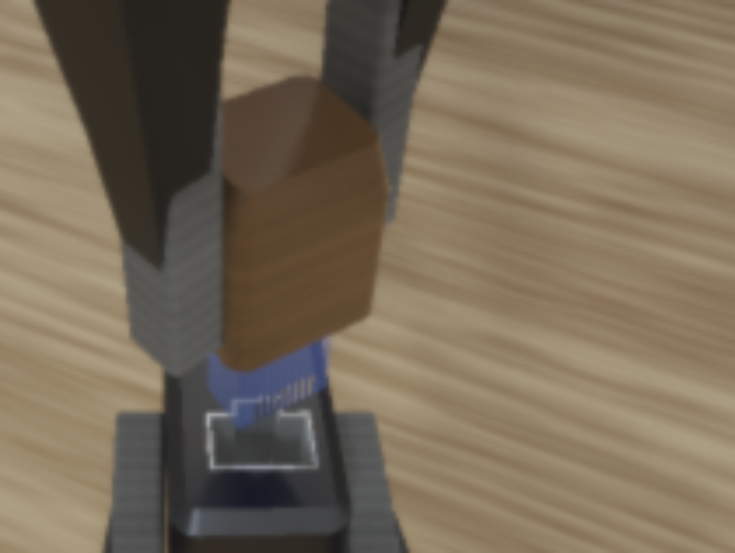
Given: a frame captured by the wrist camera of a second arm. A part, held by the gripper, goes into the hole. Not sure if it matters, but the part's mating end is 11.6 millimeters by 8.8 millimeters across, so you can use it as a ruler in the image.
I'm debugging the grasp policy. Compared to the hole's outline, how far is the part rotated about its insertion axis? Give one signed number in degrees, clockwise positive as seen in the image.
-26.1°
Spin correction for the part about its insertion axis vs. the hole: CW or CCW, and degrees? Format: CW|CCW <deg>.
CW 26.1
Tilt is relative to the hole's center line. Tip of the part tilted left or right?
Right
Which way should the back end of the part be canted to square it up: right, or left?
It should be canted right.
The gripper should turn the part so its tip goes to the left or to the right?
So the tip goes to the left.
